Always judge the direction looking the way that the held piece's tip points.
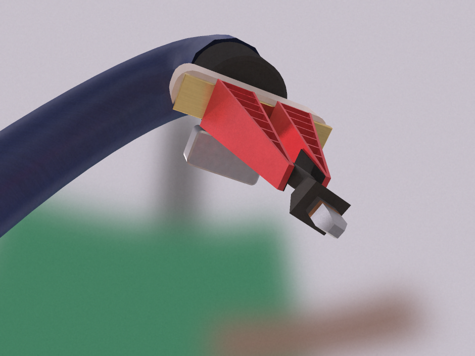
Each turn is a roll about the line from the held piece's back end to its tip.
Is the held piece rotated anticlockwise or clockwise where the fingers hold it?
Anticlockwise
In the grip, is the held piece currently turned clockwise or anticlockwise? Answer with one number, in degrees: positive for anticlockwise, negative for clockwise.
15
